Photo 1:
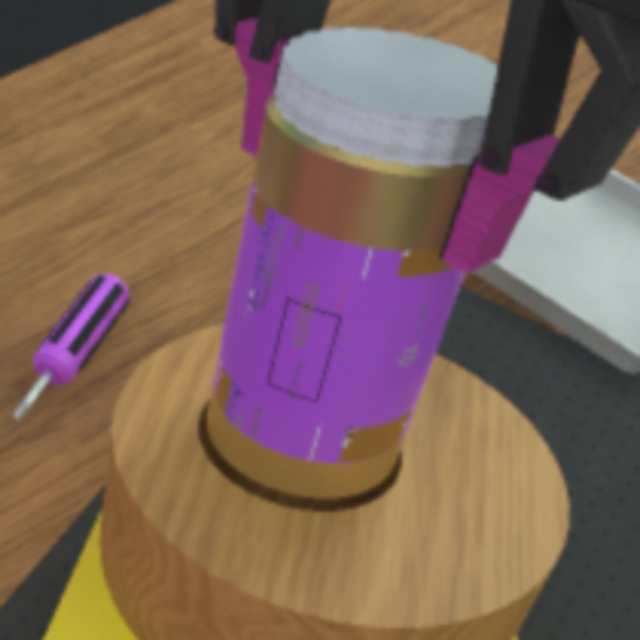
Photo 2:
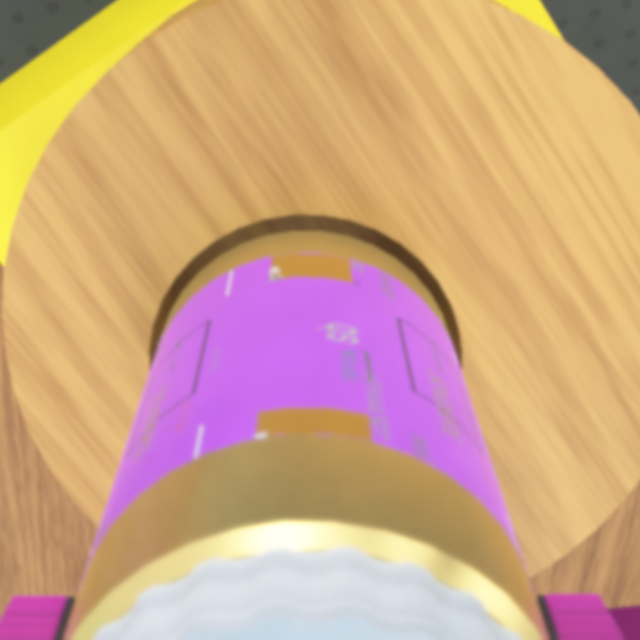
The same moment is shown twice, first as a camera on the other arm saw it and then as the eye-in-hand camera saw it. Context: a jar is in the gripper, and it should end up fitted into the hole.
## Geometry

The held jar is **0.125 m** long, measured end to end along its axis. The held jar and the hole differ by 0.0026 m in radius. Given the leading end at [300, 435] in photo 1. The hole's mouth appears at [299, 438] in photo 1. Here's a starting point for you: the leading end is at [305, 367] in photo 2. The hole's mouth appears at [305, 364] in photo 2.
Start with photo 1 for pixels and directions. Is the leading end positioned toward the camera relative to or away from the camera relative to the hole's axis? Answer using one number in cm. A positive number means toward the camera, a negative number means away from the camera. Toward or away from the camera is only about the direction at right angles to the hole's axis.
0.00
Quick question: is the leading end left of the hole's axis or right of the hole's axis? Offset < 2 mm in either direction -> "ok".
ok
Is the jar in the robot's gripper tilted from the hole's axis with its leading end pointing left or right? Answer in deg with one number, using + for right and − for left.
0
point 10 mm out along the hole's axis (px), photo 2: [305, 384]
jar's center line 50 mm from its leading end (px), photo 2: [305, 487]
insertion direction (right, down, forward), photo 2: [0.00, -0.29, 0.96]
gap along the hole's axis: 0.14 cm
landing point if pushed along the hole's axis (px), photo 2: [305, 364]
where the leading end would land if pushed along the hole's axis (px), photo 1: [299, 438]
